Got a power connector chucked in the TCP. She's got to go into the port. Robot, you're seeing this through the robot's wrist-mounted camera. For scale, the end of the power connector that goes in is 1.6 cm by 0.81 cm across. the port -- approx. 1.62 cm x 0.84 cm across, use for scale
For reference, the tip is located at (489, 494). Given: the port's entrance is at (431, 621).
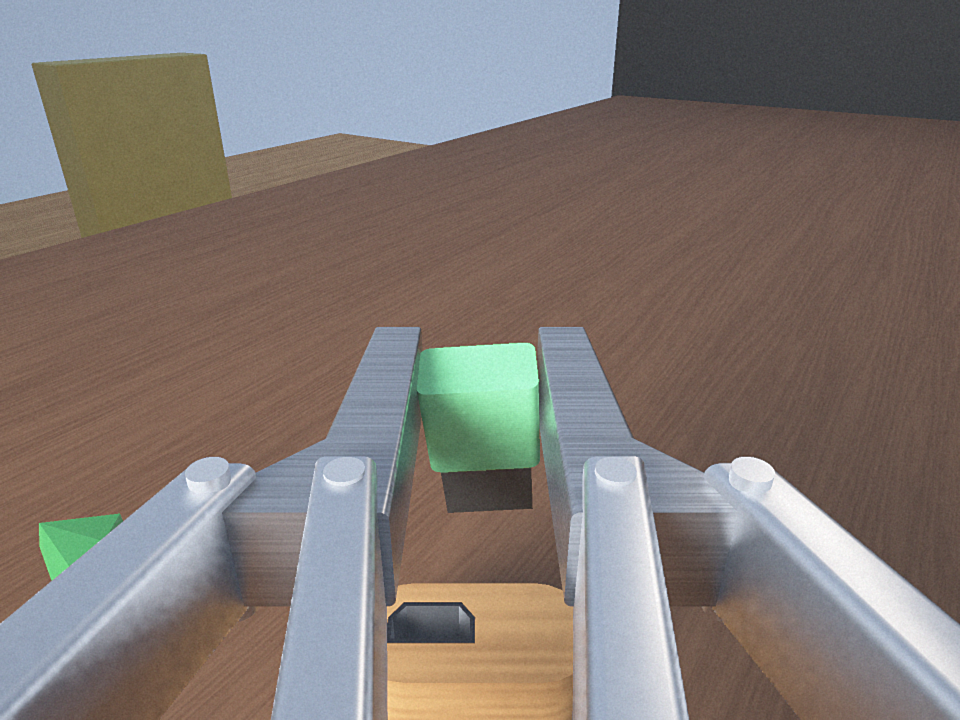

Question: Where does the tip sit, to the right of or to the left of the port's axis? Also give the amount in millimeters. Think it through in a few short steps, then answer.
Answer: Tip at (489, 494), port at (431, 621)
Gap along the axis ≈ 31.1 mm
Pushed straight in, it lands at (488, 608)
Its miss has a component of 57.7 px to the right
Scale that way ≈ 4.73 px/mm
Offset = 57.7 / 4.73 = 12.2 mm
So: 12.2 mm right
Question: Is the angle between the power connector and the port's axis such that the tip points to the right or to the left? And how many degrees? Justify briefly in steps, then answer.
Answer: Tip at (489, 494)
30 mm back along its center line: (478, 379)
If it were straight, that would be at (490, 356)
The difference has a component of 14.6 px to the left
At about 5.99 px/mm, that's 14.6 / 5.99 = 2.4 mm
Its top leans asin(2.4 / 30) = 5° that way, so its tip points to the right
So: 5° right
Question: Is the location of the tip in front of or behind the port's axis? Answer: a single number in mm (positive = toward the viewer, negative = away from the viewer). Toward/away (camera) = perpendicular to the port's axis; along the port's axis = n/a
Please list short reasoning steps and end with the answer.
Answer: Tip at (489, 494), port at (431, 621)
Gap along the axis ≈ 31.1 mm
Pushed straight in, it lands at (488, 608)
Its miss has a component of 11.5 px away from the viewer
Scale that way ≈ 3.82 px/mm
Offset = 11.5 / 3.82 = 3.0 mm
So: -3.0
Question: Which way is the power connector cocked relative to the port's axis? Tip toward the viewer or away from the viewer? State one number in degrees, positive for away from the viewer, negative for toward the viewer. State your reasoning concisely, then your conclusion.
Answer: If it were straight, the power connector would be seen about 50° from end-on
It's seen about 38° from end-on
Its top leans 50 - 38 = 12° toward the viewer, so its tip points away from the viewer
So: 12
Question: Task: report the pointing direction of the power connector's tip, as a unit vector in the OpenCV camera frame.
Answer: [0.07, 0.75, 0.65]
